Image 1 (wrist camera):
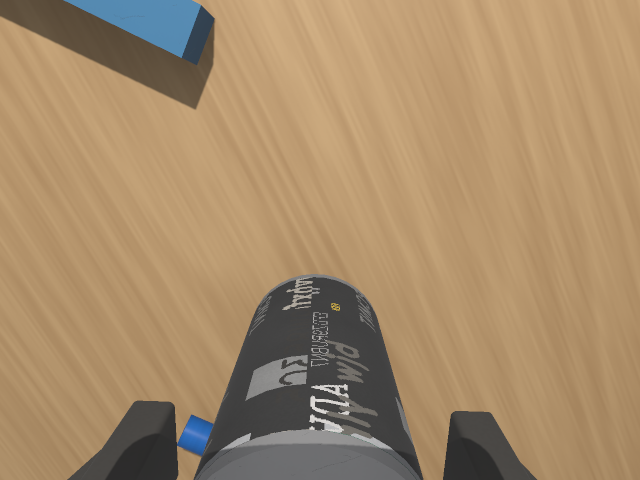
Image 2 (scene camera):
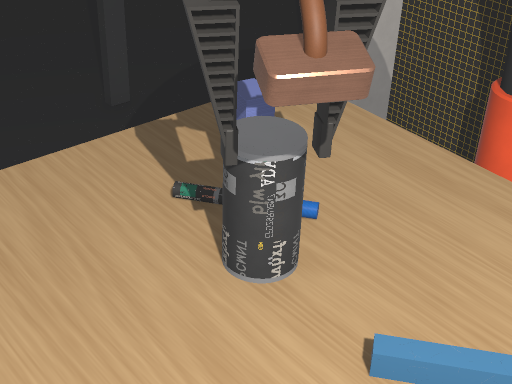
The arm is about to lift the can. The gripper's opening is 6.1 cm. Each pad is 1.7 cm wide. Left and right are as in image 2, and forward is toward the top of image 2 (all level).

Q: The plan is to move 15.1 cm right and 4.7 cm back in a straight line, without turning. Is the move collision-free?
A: Yes
